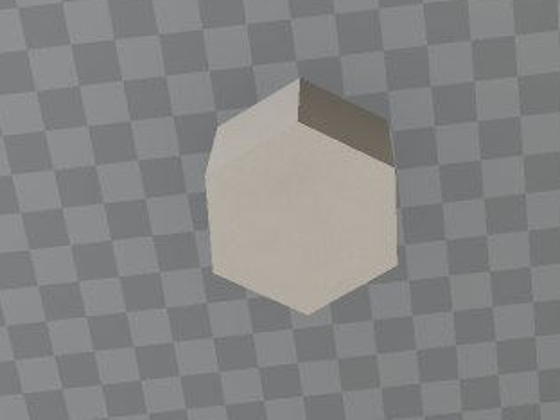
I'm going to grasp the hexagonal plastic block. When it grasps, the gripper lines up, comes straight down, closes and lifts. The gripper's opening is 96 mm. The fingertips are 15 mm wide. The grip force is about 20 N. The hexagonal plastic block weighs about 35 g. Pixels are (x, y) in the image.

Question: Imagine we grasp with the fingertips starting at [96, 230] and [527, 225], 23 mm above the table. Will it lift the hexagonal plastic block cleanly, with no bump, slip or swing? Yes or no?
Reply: Yes
